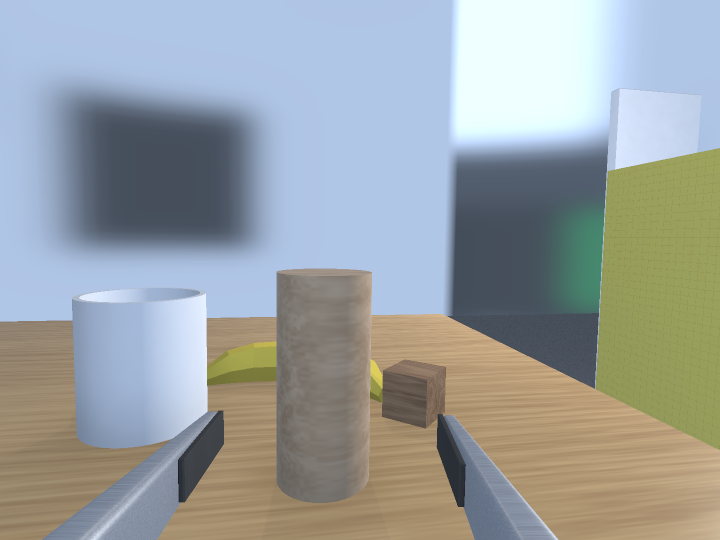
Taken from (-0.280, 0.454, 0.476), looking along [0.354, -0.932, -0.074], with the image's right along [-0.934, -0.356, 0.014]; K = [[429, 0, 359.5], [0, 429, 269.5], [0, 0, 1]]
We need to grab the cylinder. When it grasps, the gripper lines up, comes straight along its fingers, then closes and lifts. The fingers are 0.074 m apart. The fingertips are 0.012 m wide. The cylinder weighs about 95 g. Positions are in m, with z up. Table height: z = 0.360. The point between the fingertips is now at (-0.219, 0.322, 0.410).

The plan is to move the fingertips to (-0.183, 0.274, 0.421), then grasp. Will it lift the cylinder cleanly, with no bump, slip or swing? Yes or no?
Yes

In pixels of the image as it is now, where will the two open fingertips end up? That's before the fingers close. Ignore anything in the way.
(225, 351) and (379, 353)
